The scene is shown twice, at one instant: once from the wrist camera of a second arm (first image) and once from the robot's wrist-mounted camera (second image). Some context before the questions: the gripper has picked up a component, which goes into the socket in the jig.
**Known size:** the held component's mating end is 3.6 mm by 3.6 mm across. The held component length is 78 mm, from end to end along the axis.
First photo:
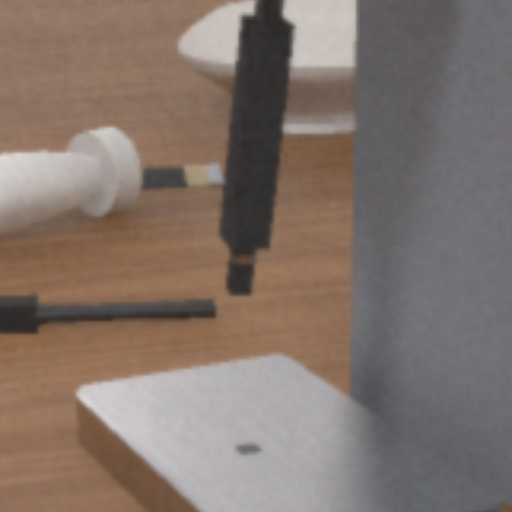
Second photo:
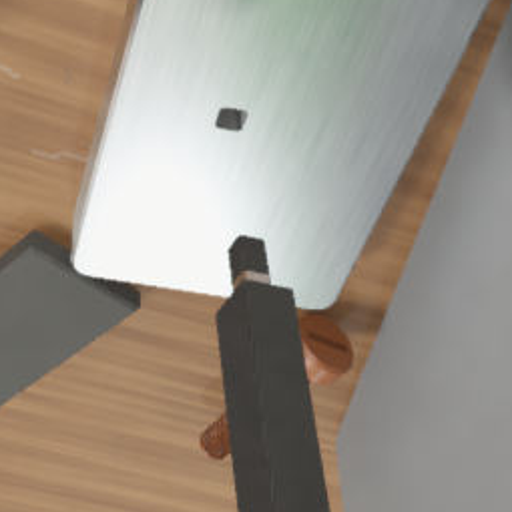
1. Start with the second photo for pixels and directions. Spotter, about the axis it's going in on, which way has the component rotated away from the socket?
Clockwise
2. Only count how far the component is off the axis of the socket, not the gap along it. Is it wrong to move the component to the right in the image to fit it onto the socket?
Yes
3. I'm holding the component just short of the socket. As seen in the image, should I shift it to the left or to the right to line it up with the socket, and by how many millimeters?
To the left, 0.9 mm
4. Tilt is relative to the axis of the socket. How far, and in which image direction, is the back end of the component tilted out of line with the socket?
4° to the right
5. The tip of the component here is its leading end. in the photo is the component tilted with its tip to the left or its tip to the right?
left
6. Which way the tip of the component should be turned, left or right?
It should be turned to the right.
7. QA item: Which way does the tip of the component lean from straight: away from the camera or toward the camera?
The tip leans 6° toward the camera.
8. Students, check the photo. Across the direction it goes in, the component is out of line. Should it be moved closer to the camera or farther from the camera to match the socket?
Farther
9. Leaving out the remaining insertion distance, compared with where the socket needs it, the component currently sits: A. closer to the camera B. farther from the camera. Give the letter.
A
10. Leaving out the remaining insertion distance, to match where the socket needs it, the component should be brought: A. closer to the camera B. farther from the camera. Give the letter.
B
